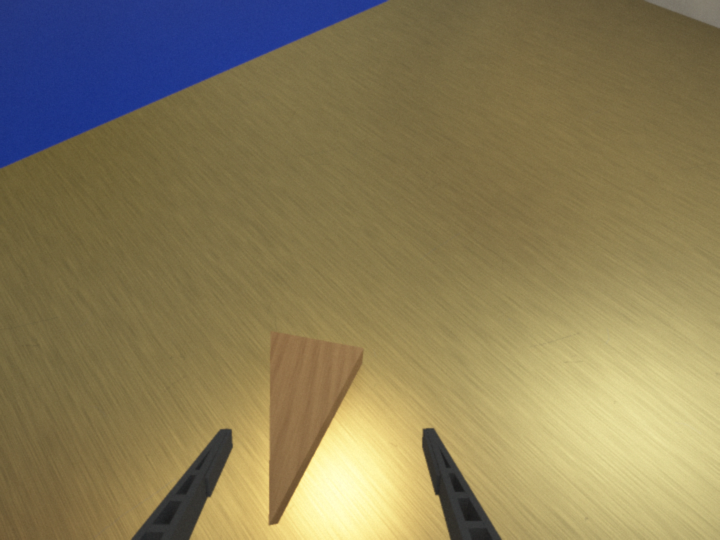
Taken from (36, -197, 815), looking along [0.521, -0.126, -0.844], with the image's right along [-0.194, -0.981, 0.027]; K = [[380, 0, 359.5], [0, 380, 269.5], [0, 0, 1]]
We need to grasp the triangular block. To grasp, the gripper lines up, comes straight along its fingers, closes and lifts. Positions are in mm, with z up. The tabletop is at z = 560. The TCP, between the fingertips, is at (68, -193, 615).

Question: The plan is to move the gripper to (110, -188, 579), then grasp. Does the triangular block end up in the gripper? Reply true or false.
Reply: true
